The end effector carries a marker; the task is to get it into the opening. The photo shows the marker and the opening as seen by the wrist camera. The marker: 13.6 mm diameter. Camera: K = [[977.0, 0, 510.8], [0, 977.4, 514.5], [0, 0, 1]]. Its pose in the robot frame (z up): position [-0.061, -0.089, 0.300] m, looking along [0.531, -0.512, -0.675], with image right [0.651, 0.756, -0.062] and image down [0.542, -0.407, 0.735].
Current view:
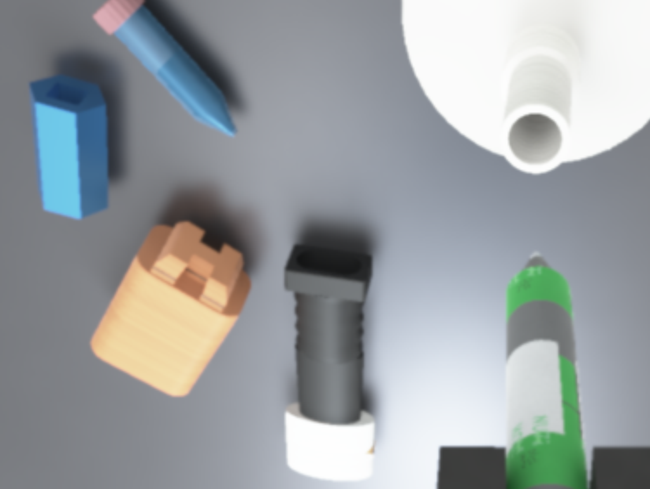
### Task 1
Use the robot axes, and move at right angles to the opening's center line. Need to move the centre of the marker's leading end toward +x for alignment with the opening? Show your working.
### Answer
Move to the right ≈ -2.6 mm, along [0.70, 0.72, 0.00]
Move away from the viewer ≈ -2.2 mm, along [0.72, -0.70, 0.00]
x: -2.6 × 0.7 + -2.2 × 0.72 = -3.4 mm
So: no

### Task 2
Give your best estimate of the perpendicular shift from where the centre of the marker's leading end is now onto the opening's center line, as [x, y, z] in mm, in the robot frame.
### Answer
[-3.5, -0.3, 0.0]

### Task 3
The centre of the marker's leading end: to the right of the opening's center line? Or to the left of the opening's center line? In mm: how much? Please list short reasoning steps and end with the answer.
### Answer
Leading end at (536, 254), opening at (535, 139)
Gap along the axis ≈ 48.9 mm
Pushed straight in, it lands at (544, 149)
Its miss has a component of 10.3 px to the right
Scale that way ≈ 3.9 px/mm
Offset = 10.3 / 3.9 = 2.6 mm
So: 2.6 mm right

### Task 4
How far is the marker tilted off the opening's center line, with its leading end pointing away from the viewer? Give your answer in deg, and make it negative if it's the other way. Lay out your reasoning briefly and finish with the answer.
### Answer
Leading end at (536, 254)
50 mm back along its center line: (542, 386)
If it were straight, that would be at (524, 401)
The difference has a component of 15.9 px toward the viewer
At about 4.1 px/mm, that's 15.9 / 4.1 = 3.9 mm
Its back end leans asin(3.9 / 50) = 4° that way, so its leading end points away from the viewer
So: 4

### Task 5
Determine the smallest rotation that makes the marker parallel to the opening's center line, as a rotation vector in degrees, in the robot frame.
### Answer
[6, 1, 0]

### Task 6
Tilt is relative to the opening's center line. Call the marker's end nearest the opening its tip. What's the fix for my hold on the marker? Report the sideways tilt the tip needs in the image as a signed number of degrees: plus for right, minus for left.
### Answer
4°

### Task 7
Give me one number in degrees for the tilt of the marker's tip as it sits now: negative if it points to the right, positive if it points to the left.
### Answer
+4°

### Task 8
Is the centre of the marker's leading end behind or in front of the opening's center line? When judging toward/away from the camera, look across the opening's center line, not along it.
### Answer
behind

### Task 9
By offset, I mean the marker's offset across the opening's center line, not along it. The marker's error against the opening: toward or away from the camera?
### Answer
Away

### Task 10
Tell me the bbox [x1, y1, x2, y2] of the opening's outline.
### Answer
[507, 112, 563, 165]

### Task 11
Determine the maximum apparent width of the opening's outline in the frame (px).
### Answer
56

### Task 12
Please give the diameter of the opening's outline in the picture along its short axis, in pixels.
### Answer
53

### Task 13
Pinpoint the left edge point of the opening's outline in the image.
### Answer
(507, 137)

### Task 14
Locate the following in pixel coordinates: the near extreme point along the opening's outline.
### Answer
(537, 112)

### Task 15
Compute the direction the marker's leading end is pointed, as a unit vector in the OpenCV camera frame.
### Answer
[0.00, -0.68, 0.73]

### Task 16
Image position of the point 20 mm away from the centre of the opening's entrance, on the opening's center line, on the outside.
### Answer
(531, 179)
